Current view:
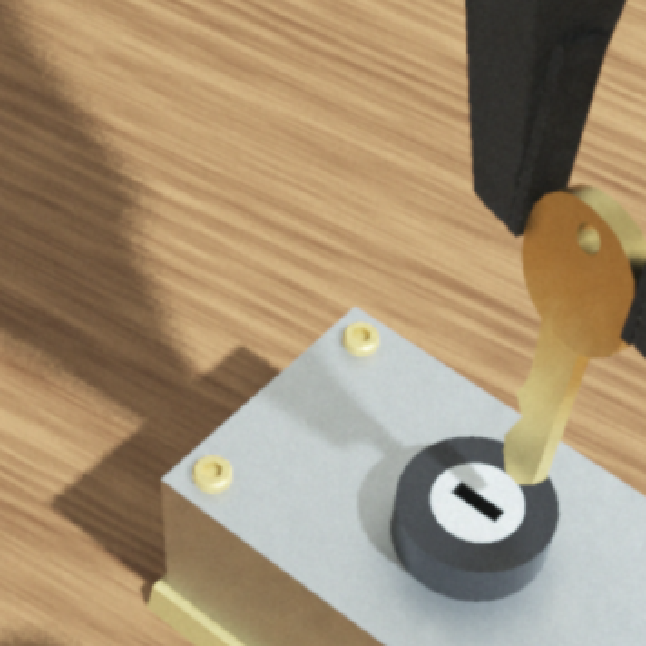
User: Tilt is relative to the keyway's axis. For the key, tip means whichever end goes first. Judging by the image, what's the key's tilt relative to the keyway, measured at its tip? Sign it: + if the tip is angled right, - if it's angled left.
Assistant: -2°

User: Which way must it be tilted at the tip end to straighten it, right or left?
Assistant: right

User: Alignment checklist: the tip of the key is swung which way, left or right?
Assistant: left

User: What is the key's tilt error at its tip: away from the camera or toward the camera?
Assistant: The tip is off by 5° toward the camera.

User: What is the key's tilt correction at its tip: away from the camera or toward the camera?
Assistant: The tip needs 5° away from the camera.

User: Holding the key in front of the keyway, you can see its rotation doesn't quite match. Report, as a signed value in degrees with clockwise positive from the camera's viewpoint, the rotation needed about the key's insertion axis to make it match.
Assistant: -18 degrees

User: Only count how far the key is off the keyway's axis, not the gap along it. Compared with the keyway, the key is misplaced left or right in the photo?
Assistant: Right
